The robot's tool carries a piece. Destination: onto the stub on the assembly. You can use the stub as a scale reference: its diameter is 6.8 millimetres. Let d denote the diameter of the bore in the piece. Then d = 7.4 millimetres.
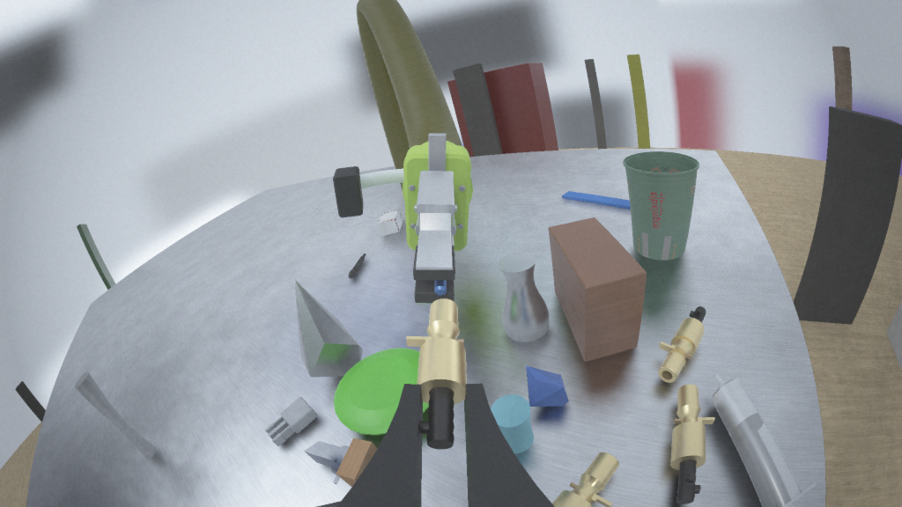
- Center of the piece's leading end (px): [444, 308]
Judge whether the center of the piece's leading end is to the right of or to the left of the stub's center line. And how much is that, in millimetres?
Right, 1.8 mm
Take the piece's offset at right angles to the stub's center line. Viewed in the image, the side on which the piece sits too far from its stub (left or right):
Right
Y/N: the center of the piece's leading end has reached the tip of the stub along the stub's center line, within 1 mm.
No
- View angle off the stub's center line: 40.4°
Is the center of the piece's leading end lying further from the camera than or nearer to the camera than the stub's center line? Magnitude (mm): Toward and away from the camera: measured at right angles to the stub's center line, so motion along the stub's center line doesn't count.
Nearer, 12.1 mm
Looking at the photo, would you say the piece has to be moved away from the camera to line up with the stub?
Yes
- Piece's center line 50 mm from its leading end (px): [441, 405]
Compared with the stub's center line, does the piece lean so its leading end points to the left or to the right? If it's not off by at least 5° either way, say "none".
none
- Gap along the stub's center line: 25.6 mm
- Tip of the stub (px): [440, 292]
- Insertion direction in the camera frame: [-0.02, -0.55, 0.83]
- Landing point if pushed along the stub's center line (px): [443, 274]
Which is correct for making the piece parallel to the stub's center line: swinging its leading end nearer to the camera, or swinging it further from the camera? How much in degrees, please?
Nearer, 0.8°
